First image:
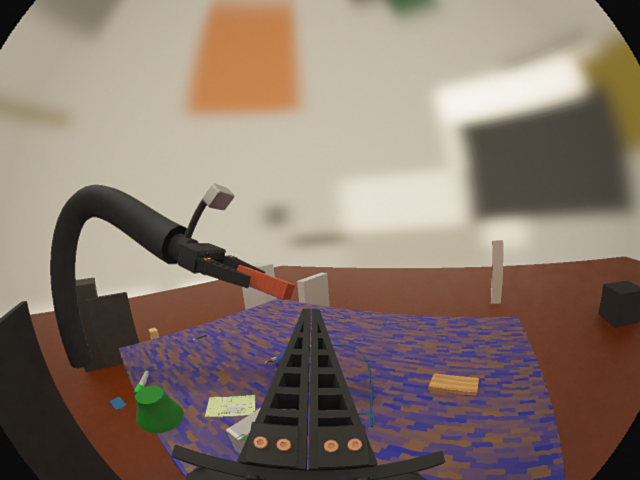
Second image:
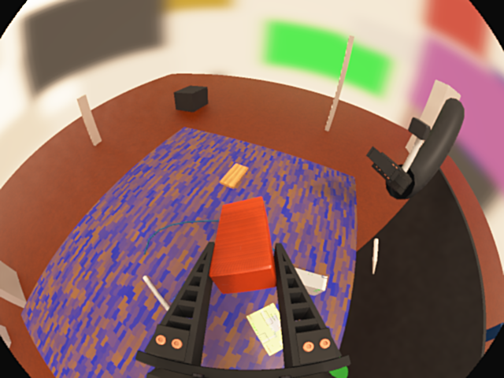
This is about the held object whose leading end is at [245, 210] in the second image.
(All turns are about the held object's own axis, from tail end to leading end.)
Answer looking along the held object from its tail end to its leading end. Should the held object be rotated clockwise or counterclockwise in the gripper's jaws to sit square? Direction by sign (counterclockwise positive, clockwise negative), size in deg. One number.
-15
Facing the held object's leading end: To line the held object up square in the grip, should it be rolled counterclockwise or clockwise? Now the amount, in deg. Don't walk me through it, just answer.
Counterclockwise, 15 degrees
